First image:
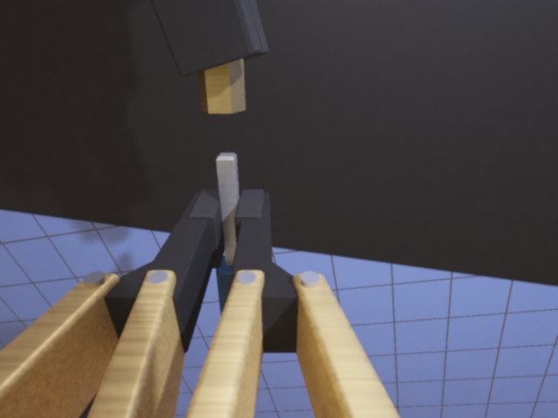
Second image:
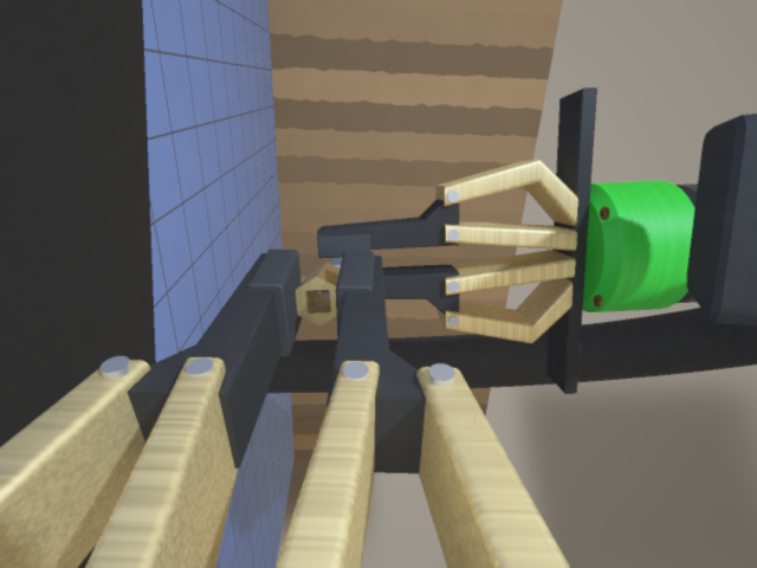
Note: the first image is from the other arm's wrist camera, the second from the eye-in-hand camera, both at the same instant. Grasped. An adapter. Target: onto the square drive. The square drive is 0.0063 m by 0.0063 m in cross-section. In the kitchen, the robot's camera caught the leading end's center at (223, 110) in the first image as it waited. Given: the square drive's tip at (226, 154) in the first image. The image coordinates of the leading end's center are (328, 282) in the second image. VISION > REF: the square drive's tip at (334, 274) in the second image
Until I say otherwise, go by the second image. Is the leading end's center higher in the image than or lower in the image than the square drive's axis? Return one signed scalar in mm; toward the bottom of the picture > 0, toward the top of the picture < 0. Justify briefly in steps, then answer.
Leading end at (328, 282), square drive at (334, 274)
Gap along the axis ≈ 14.6 mm
Pushed straight on, it lands at (334, 273)
Its miss has a component of 0.4 px toward the top of the picture
Scale that way ≈ 2.67 px/mm
Offset = 0.4 / 2.67 = 0.1 mm
So: -0.1

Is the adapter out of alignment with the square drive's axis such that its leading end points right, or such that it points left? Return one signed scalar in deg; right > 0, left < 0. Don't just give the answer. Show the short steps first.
Leading end at (328, 282)
20 mm back along its center line: (320, 298)
If it were straight, that would be at (320, 298)
The difference has a component of 0.0 px right
At about 3.46 px/mm, that's 0.0 / 3.46 = 0.0 mm
Its tail end leans asin(0.0 / 20) = 0° that way
So: 0

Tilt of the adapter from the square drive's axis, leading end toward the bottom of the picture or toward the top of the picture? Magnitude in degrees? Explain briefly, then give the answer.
Leading end at (328, 282)
20 mm back along its center line: (320, 298)
If it were straight, that would be at (320, 298)
The difference has a component of 0.1 px toward the bottom of the picture
At about 3.35 px/mm, that's 0.1 / 3.35 = 0.0 mm
Its tail end leans asin(0.0 / 20) = 0° that way
So: 0°
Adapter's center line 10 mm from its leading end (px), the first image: (221, 77)
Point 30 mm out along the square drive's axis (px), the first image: (219, 58)
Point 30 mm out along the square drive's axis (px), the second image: (322, 295)
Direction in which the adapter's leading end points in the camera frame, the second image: [0.02, -0.23, 0.97]
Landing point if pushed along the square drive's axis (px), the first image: (226, 154)

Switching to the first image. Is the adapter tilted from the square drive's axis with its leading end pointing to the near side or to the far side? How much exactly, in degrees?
0°
